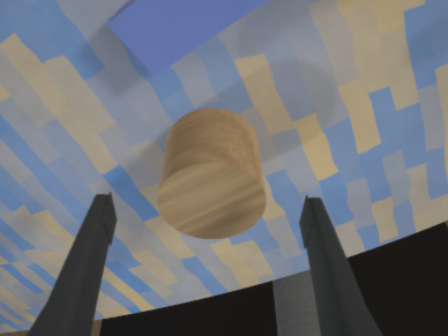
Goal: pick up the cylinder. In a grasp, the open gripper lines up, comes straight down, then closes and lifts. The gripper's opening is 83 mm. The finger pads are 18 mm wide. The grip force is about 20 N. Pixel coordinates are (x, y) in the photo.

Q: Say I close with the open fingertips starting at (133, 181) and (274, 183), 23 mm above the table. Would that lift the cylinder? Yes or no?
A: Yes
